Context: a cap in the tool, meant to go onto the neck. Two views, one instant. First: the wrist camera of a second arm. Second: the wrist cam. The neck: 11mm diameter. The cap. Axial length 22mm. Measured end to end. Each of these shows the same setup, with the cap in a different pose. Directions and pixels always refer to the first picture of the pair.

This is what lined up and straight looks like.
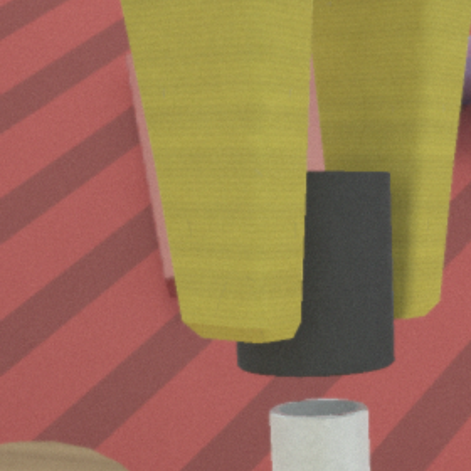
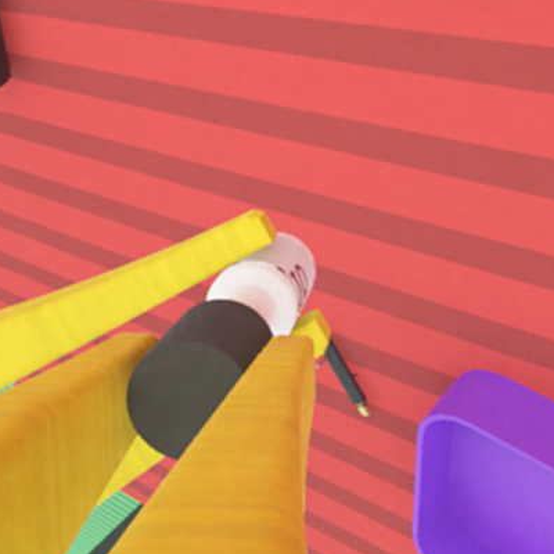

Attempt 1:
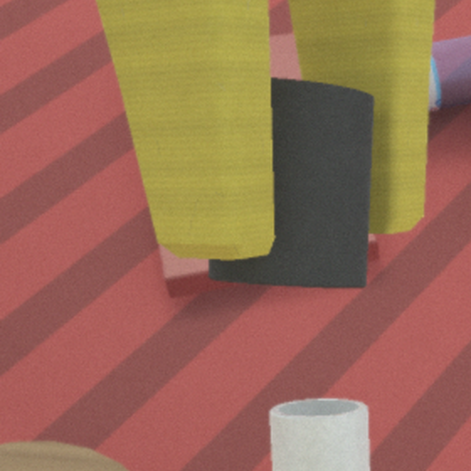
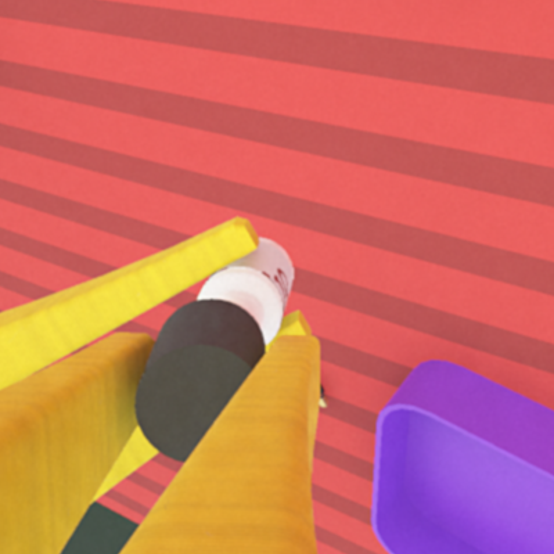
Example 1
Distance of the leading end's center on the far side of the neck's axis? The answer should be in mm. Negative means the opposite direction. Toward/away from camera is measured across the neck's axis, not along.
+3

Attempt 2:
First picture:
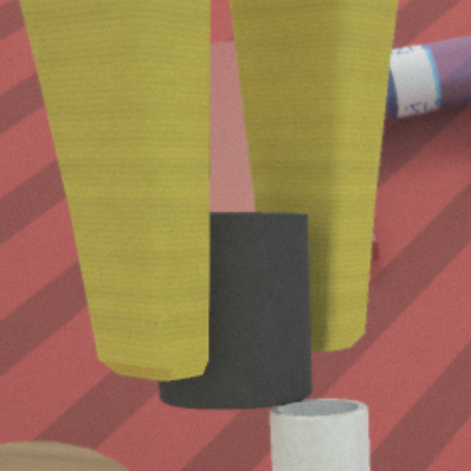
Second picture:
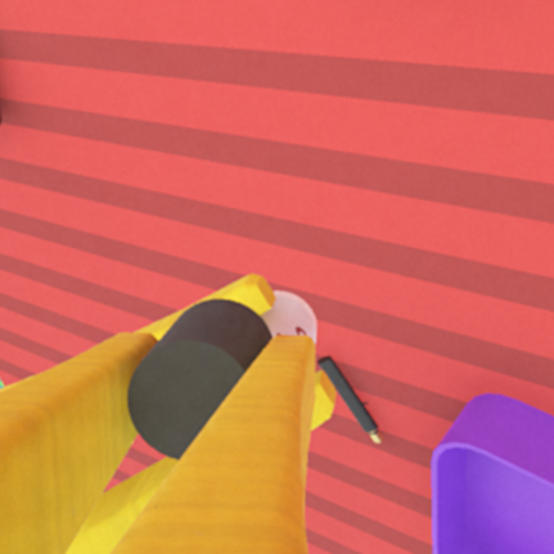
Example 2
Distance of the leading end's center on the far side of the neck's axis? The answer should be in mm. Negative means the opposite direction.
+8
